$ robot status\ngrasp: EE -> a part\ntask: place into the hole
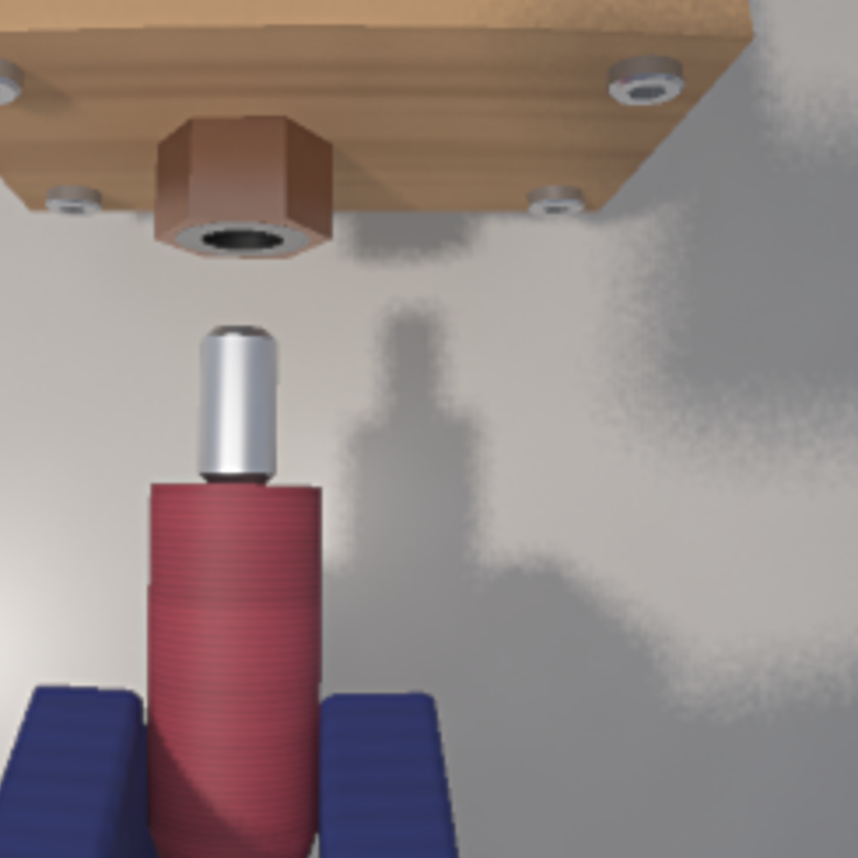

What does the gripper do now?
It's lined up and straight, so slide it straight in.
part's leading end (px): (239,330)
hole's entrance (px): (242,239)
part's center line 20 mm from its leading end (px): (234,614)
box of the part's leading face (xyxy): [212, 325, 266, 334]
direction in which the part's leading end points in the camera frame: [0.01, -0.97, 0.26]
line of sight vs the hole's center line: 75°
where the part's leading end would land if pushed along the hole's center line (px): (241,239)
